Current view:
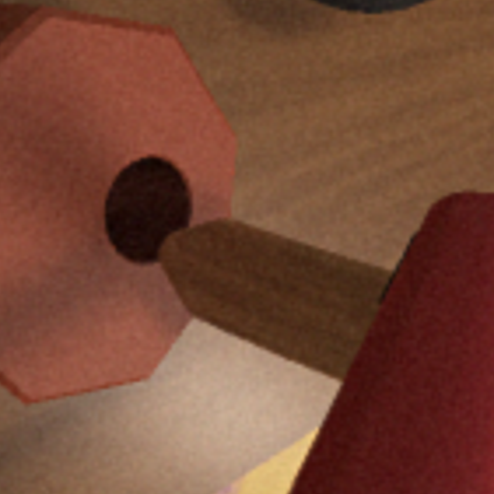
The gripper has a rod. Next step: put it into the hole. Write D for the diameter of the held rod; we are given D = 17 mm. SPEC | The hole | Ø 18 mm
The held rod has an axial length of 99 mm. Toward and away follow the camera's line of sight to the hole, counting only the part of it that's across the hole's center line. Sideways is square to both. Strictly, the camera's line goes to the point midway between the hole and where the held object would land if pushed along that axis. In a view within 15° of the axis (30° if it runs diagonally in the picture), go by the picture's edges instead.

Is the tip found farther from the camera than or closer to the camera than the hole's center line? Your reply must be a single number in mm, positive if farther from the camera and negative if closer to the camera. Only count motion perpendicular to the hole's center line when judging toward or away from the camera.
3.4

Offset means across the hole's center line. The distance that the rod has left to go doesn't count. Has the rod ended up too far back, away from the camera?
Yes

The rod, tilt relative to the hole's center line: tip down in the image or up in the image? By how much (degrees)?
Up, 0.9 deg

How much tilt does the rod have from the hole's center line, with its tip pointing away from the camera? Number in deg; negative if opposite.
-3.9

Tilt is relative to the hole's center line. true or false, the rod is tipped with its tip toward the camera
true

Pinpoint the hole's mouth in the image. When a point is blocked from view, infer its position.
[149, 210]

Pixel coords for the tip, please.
[176, 252]

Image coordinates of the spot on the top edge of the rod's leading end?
[183, 231]

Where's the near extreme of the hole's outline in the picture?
[110, 193]

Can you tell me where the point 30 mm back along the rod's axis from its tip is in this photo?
[314, 307]

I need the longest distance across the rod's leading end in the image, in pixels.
45 px

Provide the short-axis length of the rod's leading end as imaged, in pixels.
32 px

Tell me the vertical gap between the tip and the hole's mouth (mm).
6.1 mm
